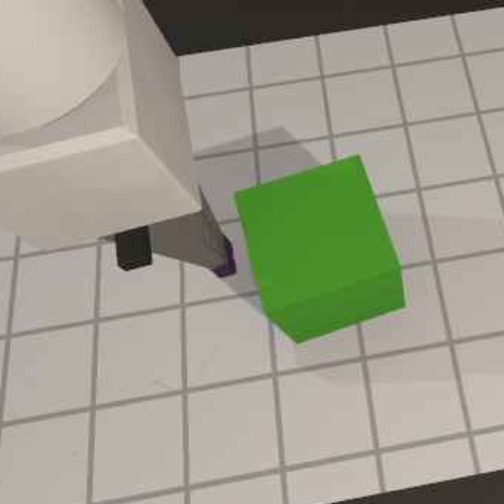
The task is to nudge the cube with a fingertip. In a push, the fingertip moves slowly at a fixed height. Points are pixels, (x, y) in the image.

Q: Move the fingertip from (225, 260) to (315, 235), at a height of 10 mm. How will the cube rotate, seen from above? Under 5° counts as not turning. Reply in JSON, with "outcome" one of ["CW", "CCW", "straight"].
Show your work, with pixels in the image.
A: In the image, it goes mostly right.
The center of mass is at (326, 254). Projected to the push's height, it's at (333, 269).
The push's line passes above the center of mass.
Pushing right, above the center of mass, turns it clockwise.
Answer: {"outcome": "CW"}
